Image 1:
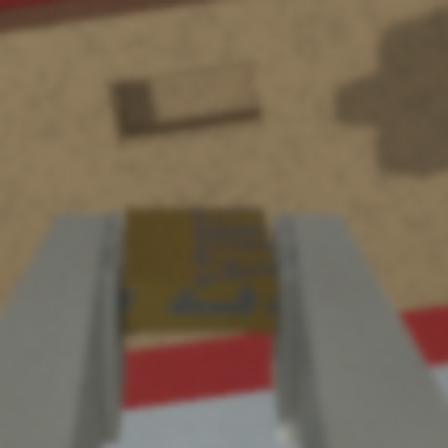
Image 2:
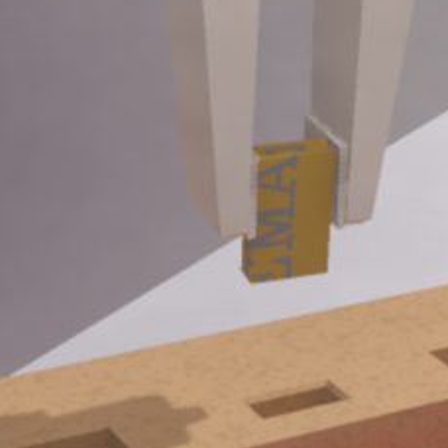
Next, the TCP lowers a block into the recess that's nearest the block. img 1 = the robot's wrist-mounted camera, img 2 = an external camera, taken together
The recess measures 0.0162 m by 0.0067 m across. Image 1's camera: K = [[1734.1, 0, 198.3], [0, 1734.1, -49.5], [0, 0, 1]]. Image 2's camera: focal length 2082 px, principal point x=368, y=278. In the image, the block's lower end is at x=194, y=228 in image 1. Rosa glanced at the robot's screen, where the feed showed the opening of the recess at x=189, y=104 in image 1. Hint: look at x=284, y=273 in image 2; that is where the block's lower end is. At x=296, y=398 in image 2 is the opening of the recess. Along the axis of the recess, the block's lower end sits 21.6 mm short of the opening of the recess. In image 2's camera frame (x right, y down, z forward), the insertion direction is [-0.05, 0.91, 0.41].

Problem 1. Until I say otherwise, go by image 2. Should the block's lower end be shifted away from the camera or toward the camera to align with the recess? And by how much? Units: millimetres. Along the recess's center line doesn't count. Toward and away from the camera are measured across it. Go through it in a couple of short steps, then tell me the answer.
Image 2: leading end at x=284, y=273, recess at x=296, y=398
Image 1: leading end at x=194, y=228, recess at x=189, y=104
Let g be the gap along the axis, d the offset away from image 2's camera, and s the offset to the right in image 2
s ≈ -2.9 mm
In image 2 it looks 21.8 mm out along the axis: 0.89 g + 0.46 d = 21.8
In image 1 it looks 12.9 mm out along the axis: 0.32 g + 0.89 d - 0.33 s = 12.9
Solving: g = 21.6 mm, d = 5.7 mm
Final answer: toward, 5.7 mm
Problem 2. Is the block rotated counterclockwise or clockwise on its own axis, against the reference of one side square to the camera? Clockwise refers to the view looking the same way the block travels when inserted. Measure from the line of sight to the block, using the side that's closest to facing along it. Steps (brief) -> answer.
Across its leading end, its midline runs from x=245, y=279 to x=322, y=267
Square to the camera, that would run from x=243, y=271 to x=325, y=275
So it's rolled about 22° counterclockwise
Final answer: counterclockwise
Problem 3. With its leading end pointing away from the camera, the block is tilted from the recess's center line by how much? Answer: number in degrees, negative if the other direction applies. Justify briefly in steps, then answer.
If it were straight, the block would be seen about 66° from end-on
It's seen about 60° from end-on
Its rear end leans 66 - 60 = 6° toward the camera, so its leading end points away from the camera
Final answer: 6
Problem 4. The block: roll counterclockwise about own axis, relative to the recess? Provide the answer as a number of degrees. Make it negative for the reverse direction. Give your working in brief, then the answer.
Across its leading end, its midline runs from x=245, y=279 to x=322, y=267
Matched to the recess, that would run from x=248, y=282 to x=319, y=264
So it's rolled about 9° clockwise
Final answer: -9
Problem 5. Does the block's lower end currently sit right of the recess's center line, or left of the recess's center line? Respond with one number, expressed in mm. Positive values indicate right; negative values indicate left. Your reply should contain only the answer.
-2.9
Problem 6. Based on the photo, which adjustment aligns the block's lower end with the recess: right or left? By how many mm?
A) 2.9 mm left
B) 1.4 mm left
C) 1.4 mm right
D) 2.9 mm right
D
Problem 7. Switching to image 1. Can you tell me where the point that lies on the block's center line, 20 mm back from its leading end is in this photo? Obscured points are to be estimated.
x=199, y=292
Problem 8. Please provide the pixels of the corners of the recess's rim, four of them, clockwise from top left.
x=115, y=87, x=254, y=67, x=262, y=121, x=125, y=141
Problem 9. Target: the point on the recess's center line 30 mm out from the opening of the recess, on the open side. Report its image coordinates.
x=187, y=202
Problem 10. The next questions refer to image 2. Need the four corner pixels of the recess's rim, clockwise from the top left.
x=246, y=400, x=326, y=381, x=345, y=397, x=264, y=416
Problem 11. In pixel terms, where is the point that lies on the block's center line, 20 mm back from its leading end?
x=289, y=171
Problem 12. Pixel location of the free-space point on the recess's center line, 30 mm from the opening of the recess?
x=302, y=242
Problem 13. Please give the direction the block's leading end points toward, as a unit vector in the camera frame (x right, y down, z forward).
[-0.06, 0.87, 0.50]
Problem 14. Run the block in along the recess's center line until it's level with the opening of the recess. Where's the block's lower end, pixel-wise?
x=280, y=383
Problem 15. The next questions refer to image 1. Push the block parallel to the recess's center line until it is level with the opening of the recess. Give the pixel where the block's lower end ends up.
x=195, y=155
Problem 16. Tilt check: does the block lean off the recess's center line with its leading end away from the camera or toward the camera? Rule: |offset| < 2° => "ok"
away
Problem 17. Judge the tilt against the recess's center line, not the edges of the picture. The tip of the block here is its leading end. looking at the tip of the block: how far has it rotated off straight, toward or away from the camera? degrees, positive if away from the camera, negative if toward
+6°
